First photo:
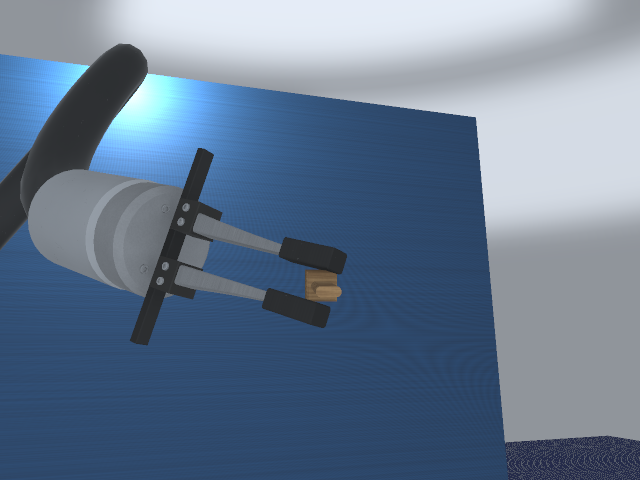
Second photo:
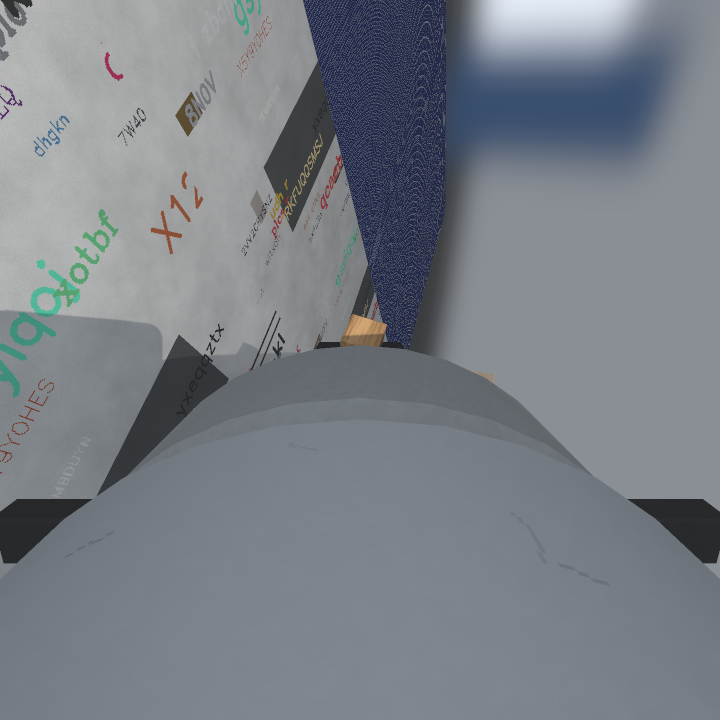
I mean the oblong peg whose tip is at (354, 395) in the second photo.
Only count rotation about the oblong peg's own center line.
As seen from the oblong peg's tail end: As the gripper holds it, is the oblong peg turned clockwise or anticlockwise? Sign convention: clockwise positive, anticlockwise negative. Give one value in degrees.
18

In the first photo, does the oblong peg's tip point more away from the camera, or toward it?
Toward

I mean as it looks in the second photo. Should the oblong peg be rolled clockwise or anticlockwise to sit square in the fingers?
Anticlockwise

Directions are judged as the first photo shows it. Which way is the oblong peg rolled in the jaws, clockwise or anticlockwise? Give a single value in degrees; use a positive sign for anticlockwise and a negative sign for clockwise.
18
